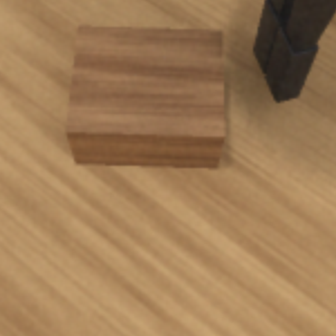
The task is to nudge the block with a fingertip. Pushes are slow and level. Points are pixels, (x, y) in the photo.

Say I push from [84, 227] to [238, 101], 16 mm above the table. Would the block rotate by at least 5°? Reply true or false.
true

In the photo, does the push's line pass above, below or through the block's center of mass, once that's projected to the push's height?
Below it

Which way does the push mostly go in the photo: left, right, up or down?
right
